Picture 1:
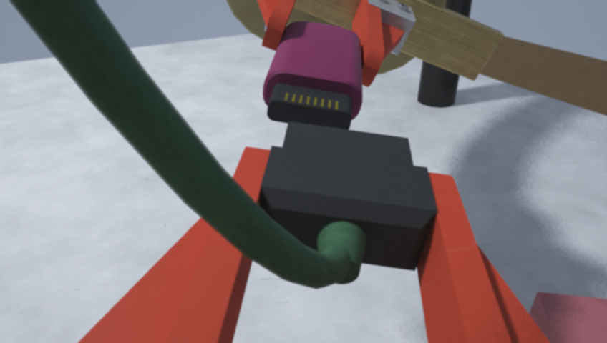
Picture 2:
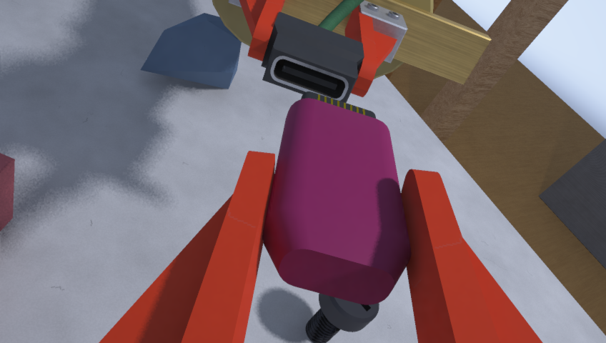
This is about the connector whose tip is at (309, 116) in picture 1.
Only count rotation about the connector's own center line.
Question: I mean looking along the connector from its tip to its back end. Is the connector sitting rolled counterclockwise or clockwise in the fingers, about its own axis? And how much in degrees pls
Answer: 12 degrees counterclockwise
